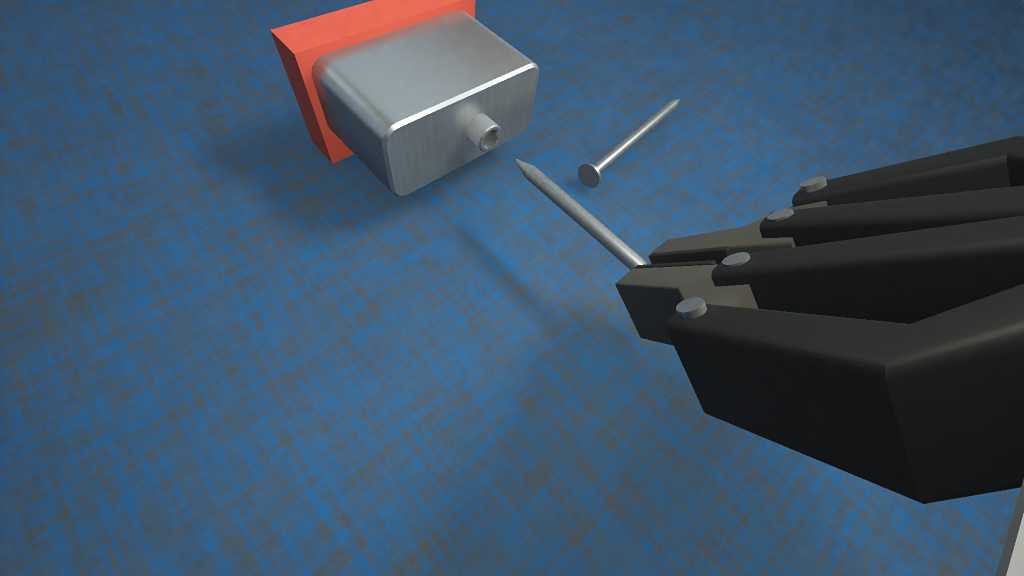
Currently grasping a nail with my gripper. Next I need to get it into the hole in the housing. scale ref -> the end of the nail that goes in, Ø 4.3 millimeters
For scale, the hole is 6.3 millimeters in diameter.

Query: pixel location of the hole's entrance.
(491, 139)
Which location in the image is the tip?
(515, 159)
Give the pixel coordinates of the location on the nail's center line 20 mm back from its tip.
(563, 200)
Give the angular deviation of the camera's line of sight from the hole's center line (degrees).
57
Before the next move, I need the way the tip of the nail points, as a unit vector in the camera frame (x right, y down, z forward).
[-0.67, -0.68, 0.30]
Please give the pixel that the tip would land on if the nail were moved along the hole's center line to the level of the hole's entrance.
(491, 139)
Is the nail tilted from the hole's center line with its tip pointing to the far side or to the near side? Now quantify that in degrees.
0 degrees
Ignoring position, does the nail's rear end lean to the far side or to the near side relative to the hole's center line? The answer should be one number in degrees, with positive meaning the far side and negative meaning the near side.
0
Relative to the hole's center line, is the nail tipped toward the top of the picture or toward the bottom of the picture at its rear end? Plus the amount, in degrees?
0 degrees
